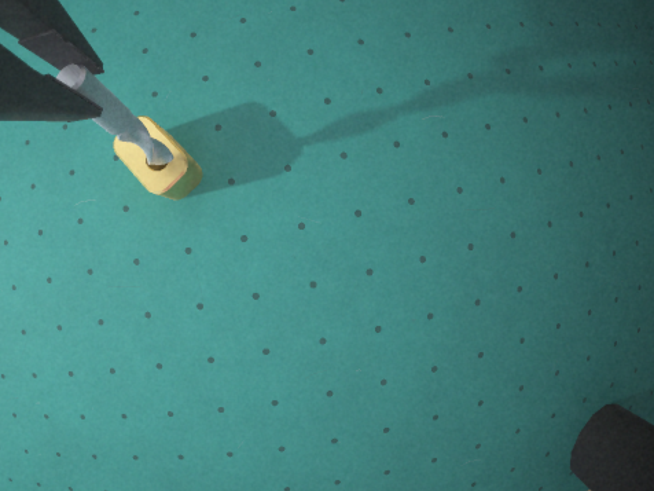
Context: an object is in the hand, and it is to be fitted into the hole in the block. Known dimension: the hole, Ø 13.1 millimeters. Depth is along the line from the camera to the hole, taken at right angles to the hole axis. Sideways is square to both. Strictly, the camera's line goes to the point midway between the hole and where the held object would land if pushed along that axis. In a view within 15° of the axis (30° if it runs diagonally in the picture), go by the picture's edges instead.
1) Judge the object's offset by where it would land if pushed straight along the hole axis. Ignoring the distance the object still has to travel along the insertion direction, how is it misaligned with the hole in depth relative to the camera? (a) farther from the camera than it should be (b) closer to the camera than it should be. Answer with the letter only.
b
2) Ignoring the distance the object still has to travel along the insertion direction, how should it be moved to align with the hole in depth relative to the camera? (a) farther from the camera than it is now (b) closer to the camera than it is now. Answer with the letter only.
a
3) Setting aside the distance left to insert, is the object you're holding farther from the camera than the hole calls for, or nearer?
Nearer
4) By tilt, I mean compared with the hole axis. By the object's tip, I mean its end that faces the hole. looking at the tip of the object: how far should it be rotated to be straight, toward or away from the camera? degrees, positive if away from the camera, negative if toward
+8°
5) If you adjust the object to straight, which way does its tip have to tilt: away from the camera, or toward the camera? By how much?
Away from the camera, 8 degrees
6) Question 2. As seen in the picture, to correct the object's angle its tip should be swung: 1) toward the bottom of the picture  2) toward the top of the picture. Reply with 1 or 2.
2
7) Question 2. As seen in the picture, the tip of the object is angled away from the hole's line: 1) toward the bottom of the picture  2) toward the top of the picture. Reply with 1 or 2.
1
